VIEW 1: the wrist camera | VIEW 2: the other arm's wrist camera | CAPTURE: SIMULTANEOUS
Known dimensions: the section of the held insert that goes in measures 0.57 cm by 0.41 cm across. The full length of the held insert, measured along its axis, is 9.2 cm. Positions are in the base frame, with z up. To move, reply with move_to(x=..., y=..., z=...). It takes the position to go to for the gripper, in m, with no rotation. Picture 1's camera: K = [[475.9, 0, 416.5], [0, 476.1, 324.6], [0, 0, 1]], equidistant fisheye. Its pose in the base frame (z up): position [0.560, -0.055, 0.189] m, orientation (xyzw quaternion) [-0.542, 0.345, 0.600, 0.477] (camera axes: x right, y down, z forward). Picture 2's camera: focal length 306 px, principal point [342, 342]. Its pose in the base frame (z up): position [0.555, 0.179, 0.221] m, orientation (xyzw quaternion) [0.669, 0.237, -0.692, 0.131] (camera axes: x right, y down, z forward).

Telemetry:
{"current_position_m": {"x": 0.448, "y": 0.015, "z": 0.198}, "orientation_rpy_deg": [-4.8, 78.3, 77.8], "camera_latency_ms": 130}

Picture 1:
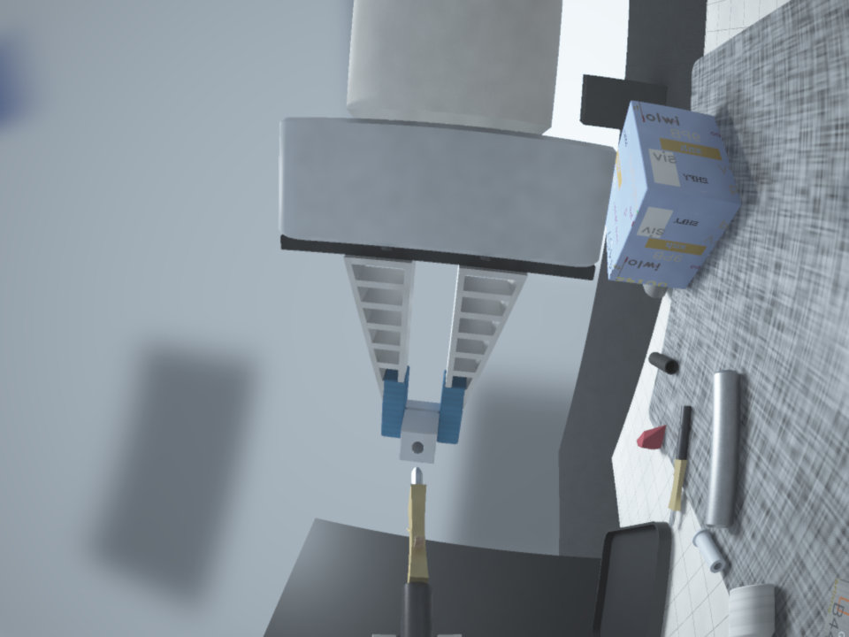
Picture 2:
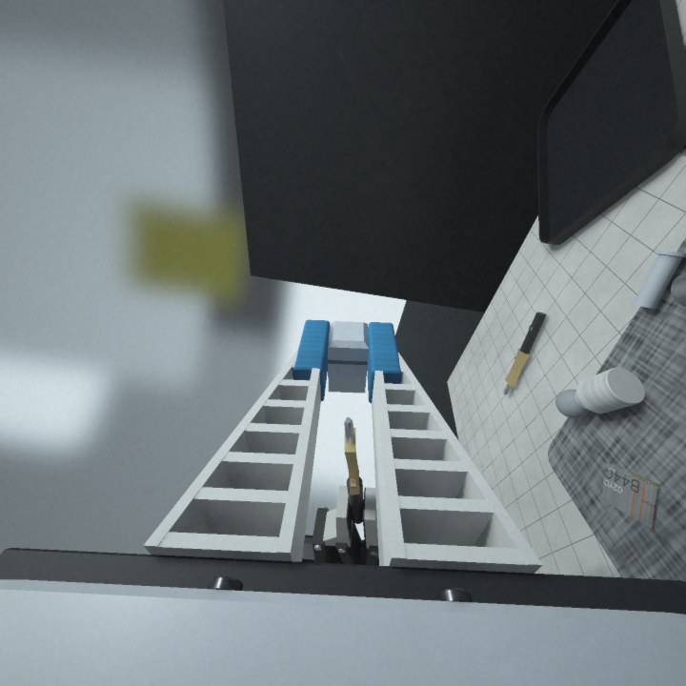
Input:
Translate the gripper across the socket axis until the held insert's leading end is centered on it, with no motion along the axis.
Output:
move_to(x=0.443, y=0.015, z=0.199)

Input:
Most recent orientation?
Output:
[-4.8, 78.3, 77.8]
